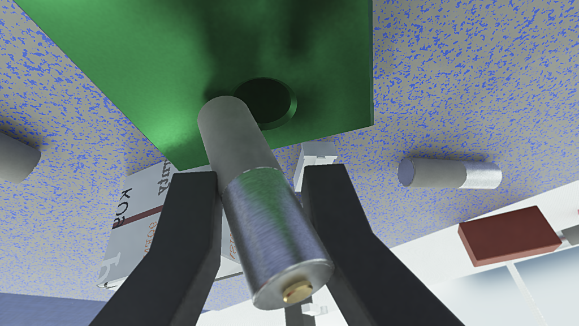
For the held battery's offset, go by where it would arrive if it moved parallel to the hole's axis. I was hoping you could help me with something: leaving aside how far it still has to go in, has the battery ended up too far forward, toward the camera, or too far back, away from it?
back

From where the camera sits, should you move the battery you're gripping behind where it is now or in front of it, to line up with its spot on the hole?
In front

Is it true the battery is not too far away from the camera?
No

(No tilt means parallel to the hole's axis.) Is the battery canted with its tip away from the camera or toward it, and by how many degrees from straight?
Tip away from the camera, 11°

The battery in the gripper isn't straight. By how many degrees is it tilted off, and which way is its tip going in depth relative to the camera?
11°, tip away from the camera

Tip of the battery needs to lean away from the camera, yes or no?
No

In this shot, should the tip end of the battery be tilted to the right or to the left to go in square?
It should be tilted to the right.

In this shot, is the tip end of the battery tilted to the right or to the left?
It's tilted to the left.

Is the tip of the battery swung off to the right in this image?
No.

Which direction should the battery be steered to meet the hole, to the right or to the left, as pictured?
It should be steered to the right.

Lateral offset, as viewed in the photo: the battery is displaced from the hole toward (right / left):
Left

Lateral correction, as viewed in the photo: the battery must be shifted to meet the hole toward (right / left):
Right
